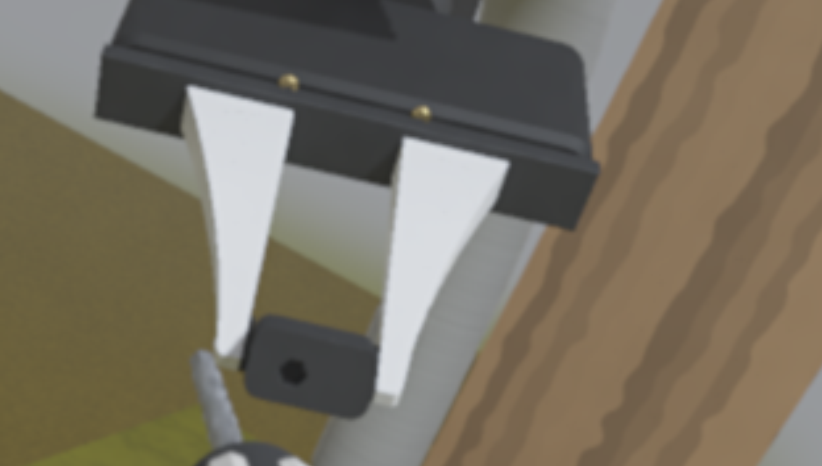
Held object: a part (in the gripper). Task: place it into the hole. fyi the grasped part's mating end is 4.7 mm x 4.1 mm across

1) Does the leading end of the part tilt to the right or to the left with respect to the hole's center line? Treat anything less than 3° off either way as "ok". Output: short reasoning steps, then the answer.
Leading end at (201, 361)
50 mm back along its center line: (225, 437)
If it were straight, that would be at (181, 427)
The difference has a component of 43.6 px to the right
At about 6.68 px/mm, that's 43.6 / 6.68 = 6.5 mm
Its back end leans asin(6.5 / 50) = 7° that way, so its leading end points to the left
Final answer: Left

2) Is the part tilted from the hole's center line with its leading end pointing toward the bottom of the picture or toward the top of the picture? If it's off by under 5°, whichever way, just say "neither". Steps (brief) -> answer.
Leading end at (201, 361)
50 mm back along its center line: (225, 437)
If it were straight, that would be at (181, 427)
The difference has a component of 10.3 px toward the bottom of the picture
At about 6.54 px/mm, that's 10.3 / 6.54 = 1.6 mm
Its back end leans asin(1.6 / 50) = 2° that way, so its leading end points toward the top of the picture
Final answer: neither

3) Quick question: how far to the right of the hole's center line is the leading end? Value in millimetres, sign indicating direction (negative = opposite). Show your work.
Leading end at (201, 361), hole at (292, 373)
Gap along the axis ≈ 17.2 mm
Pushed straight in, it lands at (207, 344)
Its miss has a component of 85.5 px to the left
Scale that way ≈ 5.1 px/mm
Offset = 85.5 / 5.1 = 16.8 mm
Final answer: -16.8

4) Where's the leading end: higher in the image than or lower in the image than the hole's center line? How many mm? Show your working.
Leading end at (201, 361), hole at (292, 373)
Gap along the axis ≈ 17.2 mm
Pushed straight in, it lands at (207, 344)
Its miss has a component of 28.4 px toward the top of the picture
Scale that way ≈ 5.09 px/mm
Offset = 28.4 / 5.09 = 5.6 mm
Final answer: Higher, 5.6 mm

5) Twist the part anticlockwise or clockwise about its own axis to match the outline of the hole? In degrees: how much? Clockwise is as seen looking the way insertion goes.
Anticlockwise, 1°
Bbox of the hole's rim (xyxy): [278, 360, 305, 386]
